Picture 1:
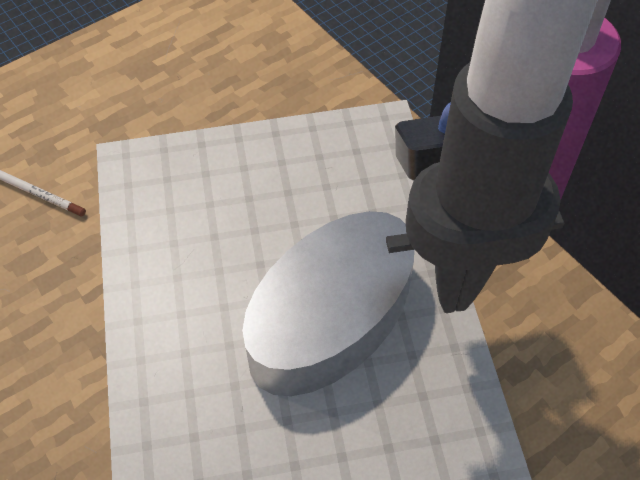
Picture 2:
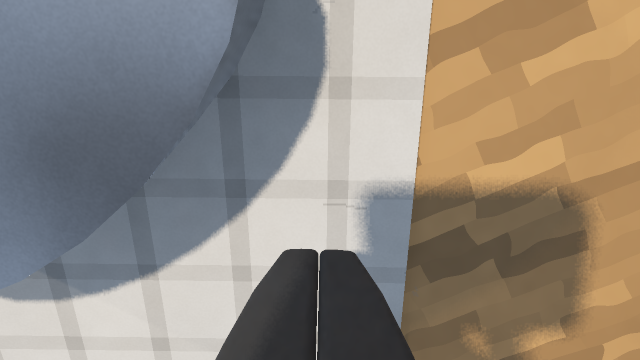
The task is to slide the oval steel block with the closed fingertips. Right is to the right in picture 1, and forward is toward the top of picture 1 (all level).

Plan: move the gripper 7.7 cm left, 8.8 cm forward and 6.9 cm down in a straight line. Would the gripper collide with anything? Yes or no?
Yes
